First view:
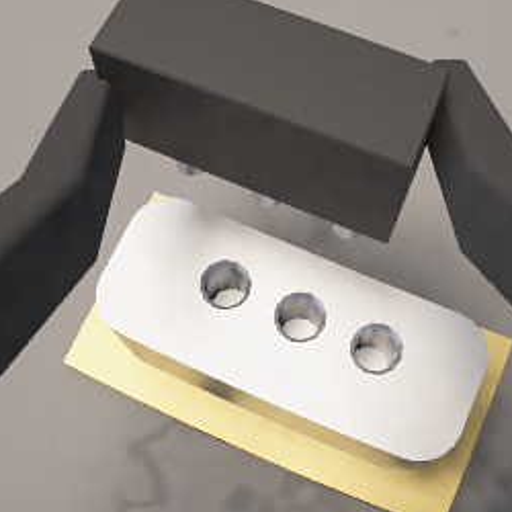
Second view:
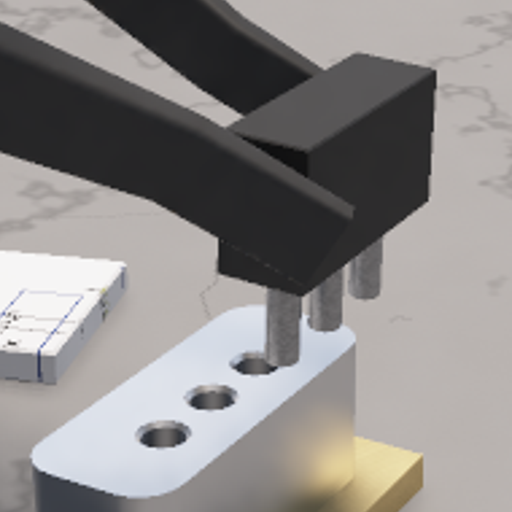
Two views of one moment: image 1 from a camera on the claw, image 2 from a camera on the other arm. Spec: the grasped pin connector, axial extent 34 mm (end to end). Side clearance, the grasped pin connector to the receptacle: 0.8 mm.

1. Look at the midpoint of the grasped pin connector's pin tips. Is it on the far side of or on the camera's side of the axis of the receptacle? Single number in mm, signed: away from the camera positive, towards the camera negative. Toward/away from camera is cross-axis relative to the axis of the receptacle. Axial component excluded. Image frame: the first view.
15.7
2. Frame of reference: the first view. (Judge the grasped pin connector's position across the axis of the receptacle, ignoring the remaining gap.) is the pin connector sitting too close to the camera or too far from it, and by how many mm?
too far from the camera, 15.7 mm
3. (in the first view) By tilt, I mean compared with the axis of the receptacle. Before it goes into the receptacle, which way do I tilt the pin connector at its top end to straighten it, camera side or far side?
Camera side
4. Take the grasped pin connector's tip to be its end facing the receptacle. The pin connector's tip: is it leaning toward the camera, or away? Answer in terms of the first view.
toward
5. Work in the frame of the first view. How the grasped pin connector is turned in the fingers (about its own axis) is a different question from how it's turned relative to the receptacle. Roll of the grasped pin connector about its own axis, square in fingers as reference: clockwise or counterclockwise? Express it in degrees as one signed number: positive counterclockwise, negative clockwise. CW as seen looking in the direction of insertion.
-25
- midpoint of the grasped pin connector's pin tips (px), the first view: (268, 192)
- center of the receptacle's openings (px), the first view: (300, 317)
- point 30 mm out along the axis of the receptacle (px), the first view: (304, 252)
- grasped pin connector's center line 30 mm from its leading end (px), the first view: (268, 77)
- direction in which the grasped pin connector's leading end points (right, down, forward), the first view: [0.00, 0.49, 0.87]
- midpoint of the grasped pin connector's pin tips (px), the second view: (324, 324)
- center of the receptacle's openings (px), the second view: (211, 397)
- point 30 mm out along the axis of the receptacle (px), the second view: (206, 200)
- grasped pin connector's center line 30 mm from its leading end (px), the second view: (332, 126)
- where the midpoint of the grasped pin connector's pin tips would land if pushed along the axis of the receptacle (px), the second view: (324, 386)
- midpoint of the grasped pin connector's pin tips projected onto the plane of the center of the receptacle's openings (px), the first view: (269, 216)
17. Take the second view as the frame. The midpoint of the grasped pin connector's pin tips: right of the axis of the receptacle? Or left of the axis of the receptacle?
right
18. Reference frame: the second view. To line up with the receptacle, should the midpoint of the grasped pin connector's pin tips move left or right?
left
